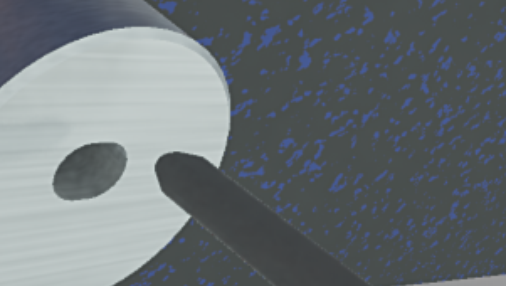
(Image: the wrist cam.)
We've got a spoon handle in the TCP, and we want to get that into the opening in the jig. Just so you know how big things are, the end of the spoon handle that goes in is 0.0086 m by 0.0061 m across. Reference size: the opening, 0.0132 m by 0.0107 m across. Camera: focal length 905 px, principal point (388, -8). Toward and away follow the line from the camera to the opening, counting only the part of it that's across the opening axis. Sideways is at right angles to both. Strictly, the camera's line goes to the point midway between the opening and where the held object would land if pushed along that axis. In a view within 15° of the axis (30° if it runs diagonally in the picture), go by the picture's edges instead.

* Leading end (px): (168, 162)
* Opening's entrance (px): (91, 171)
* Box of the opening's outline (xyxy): [53, 142, 126, 200]
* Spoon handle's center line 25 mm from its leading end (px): (277, 249)
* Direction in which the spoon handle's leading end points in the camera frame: [-0.73, -0.36, 0.58]
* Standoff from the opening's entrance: 14.4 mm
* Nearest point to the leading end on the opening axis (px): (138, 221)
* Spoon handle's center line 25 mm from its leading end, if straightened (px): (271, 260)
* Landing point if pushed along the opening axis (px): (118, 115)

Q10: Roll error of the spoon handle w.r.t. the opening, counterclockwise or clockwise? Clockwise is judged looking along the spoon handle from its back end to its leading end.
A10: Counterclockwise

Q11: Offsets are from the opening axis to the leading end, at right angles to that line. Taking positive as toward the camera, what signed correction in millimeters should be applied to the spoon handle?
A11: -5.0 mm

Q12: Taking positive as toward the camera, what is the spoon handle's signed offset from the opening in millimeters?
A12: +5.0 mm

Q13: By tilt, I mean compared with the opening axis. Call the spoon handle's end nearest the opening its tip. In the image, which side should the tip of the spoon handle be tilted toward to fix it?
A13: Right
